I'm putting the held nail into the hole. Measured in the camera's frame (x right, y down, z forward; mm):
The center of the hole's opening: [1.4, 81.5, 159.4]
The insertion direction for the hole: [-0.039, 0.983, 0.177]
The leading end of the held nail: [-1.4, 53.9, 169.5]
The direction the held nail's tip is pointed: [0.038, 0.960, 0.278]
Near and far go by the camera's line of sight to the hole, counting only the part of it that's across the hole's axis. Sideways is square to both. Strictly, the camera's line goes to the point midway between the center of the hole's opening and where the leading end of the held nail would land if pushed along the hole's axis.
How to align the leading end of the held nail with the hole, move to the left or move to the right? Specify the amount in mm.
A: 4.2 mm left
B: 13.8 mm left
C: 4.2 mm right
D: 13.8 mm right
C

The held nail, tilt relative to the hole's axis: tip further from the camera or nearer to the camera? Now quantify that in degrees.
6.1 degrees further

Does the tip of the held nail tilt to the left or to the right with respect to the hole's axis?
right

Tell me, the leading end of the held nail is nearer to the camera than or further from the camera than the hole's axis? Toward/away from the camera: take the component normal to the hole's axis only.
further
